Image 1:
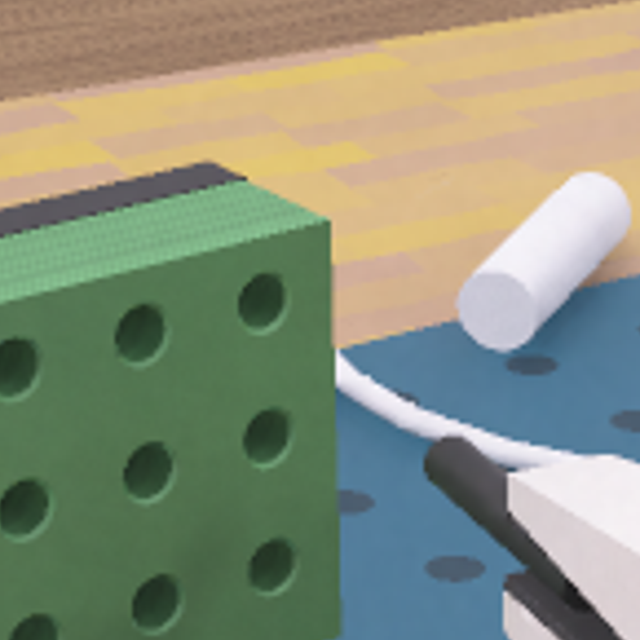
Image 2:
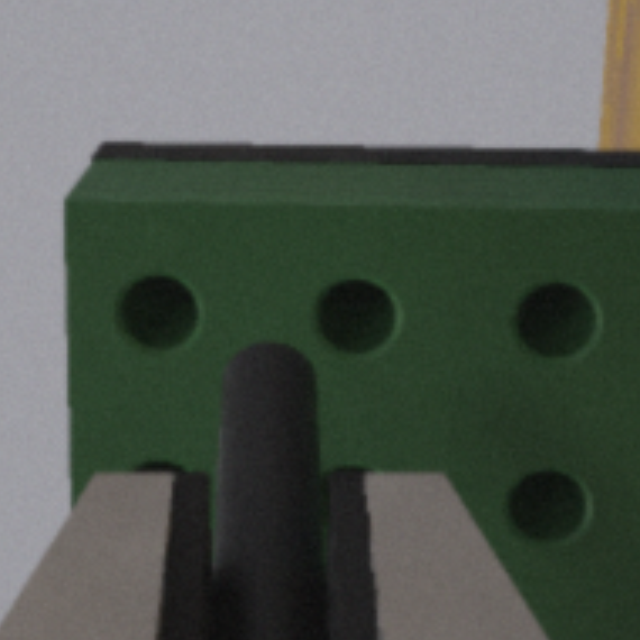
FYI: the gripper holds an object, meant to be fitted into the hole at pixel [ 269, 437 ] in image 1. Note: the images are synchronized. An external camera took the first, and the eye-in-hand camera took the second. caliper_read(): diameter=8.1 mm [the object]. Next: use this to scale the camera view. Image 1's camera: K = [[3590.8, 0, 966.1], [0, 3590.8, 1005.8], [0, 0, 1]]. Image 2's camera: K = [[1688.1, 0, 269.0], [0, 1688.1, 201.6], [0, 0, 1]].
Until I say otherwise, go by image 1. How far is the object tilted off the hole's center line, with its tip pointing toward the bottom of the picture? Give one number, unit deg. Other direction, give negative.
-9
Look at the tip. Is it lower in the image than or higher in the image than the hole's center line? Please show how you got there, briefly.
Tip at (449, 460), hole at (269, 437)
Gap along the axis ≈ 35.6 mm
Pushed straight in, it lands at (296, 382)
Its miss has a component of 61.3 px toward the top of the picture
Scale that way ≈ 6.76 px/mm
Offset = 61.3 / 6.76 = 9.1 mm
Answer: Higher
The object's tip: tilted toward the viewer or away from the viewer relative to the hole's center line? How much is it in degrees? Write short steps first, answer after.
If it were straight, the object would be seen about 45° from end-on
It's seen about 38° from end-on
Its tail end leans 45 - 38 = 7° toward the viewer, so its tip points away from the viewer
Answer: 7° away
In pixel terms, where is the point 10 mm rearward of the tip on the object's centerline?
(482, 489)
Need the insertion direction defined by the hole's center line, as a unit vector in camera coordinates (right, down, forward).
[-0.72, -0.41, 0.56]
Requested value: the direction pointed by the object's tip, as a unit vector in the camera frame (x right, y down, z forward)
[-0.56, -0.51, 0.65]
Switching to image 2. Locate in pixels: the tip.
(269, 383)
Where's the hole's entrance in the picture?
(356, 318)
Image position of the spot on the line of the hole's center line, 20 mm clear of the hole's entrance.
(356, 381)
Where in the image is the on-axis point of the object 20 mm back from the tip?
(269, 523)
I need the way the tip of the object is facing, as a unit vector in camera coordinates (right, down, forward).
[0.00, -0.42, 0.91]
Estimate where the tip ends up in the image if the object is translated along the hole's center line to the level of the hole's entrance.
(286, 270)
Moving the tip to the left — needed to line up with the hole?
No
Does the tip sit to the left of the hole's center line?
Yes
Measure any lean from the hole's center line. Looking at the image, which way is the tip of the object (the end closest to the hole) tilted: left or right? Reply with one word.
left
